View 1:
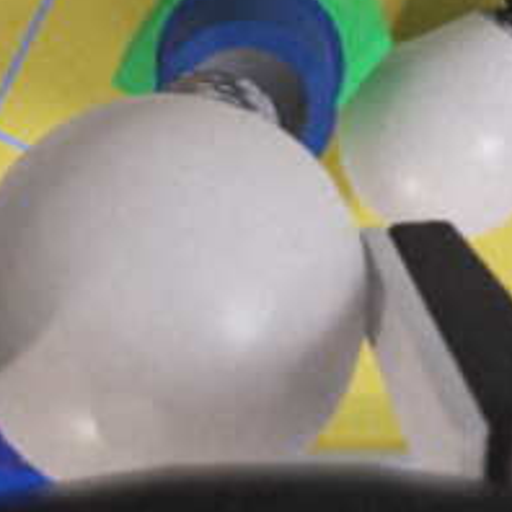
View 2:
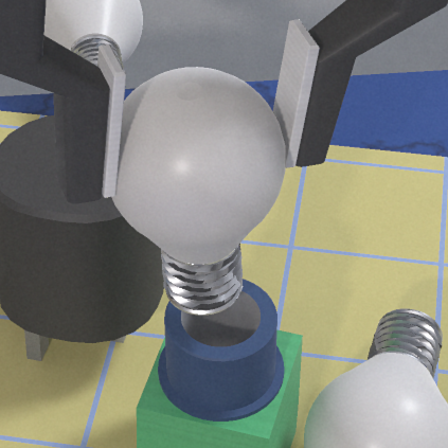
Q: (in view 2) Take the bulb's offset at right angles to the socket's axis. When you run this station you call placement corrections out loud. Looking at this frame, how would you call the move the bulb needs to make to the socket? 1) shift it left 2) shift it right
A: 2
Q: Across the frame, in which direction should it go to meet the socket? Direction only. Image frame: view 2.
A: right
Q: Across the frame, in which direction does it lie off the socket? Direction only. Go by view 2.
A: left
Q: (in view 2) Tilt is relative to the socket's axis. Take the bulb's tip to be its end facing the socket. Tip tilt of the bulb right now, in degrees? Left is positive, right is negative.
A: -2°
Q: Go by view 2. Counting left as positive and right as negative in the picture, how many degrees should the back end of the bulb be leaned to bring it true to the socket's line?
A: -2°
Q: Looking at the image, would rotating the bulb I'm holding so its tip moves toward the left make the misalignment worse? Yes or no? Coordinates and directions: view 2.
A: No
